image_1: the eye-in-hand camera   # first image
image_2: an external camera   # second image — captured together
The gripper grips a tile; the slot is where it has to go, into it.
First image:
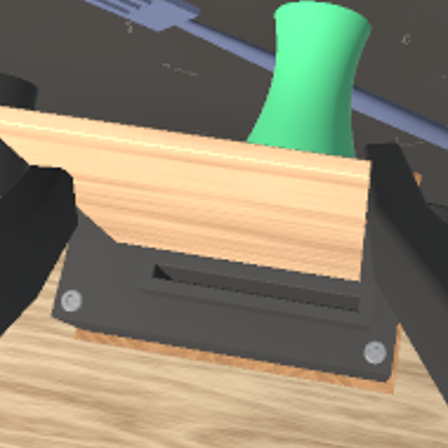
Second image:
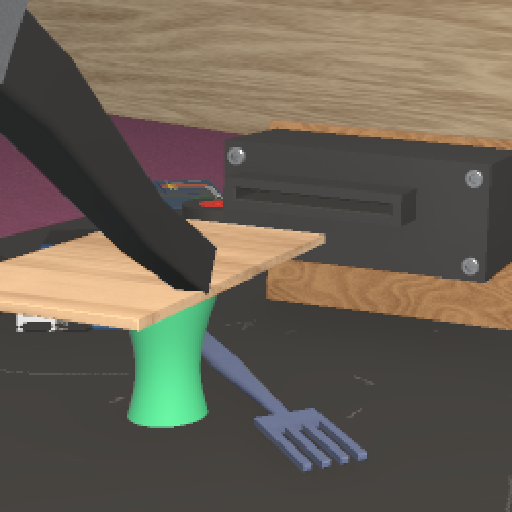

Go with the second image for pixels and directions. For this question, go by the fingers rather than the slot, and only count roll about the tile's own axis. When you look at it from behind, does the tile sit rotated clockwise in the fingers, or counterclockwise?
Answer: clockwise
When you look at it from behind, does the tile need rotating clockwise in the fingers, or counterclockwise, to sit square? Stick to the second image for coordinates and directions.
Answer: counterclockwise
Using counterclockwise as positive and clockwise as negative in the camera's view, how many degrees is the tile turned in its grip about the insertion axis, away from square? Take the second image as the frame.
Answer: -11°
